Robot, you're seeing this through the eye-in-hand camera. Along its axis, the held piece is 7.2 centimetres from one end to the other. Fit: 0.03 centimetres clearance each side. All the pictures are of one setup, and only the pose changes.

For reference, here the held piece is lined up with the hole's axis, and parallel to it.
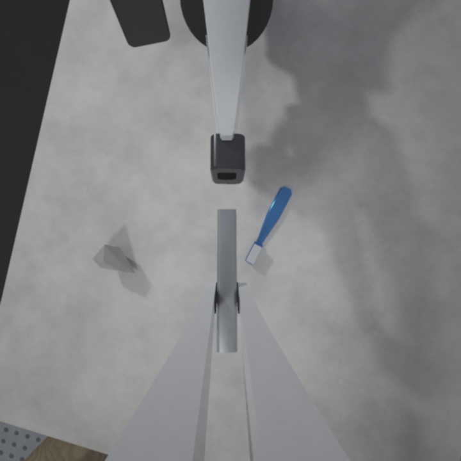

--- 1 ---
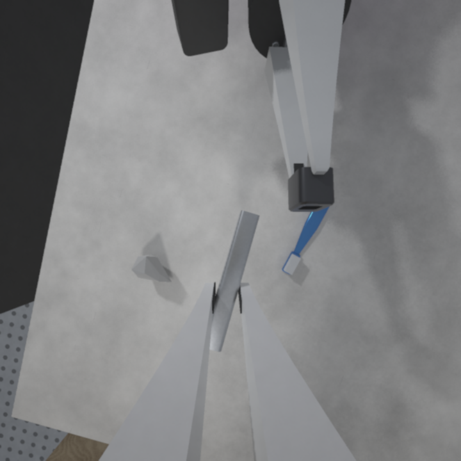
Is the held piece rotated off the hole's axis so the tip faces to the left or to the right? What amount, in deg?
16° right
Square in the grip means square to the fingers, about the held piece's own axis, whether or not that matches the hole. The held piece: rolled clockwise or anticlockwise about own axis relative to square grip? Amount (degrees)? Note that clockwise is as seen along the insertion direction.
3° clockwise
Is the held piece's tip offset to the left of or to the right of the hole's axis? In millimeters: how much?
32 mm left
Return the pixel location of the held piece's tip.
(249, 213)
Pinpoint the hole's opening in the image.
(309, 207)
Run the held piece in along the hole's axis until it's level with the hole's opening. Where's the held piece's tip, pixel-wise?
(249, 206)

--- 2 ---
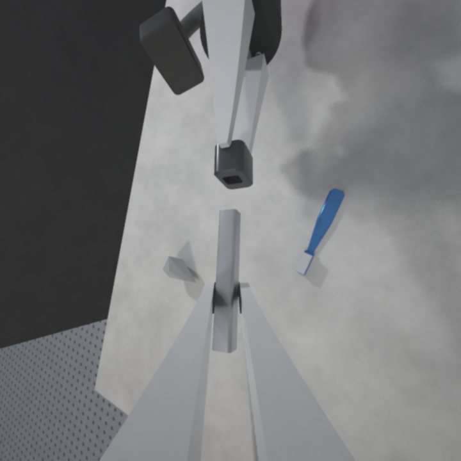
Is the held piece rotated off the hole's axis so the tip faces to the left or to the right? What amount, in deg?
1° right
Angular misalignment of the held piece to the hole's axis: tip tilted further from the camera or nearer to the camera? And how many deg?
0°
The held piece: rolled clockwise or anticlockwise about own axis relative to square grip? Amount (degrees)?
23° anticlockwise
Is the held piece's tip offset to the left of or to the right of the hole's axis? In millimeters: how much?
1 mm left
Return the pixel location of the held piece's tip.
(230, 212)
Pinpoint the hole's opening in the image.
(232, 180)
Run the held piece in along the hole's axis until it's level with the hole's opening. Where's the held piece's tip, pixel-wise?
(230, 177)

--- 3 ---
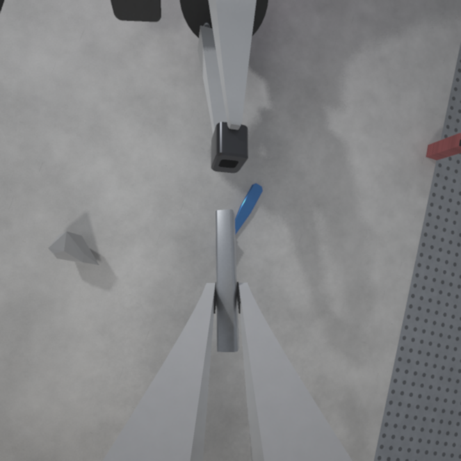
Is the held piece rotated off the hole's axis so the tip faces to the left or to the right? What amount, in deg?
1° left
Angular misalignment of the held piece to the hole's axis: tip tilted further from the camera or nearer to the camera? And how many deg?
8° further
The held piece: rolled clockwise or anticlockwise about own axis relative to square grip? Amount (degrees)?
9° anticlockwise
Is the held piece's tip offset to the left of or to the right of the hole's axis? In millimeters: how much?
2 mm left
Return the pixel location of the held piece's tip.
(225, 213)
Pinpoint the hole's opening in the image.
(228, 163)
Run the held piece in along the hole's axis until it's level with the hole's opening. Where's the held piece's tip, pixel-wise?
(225, 164)
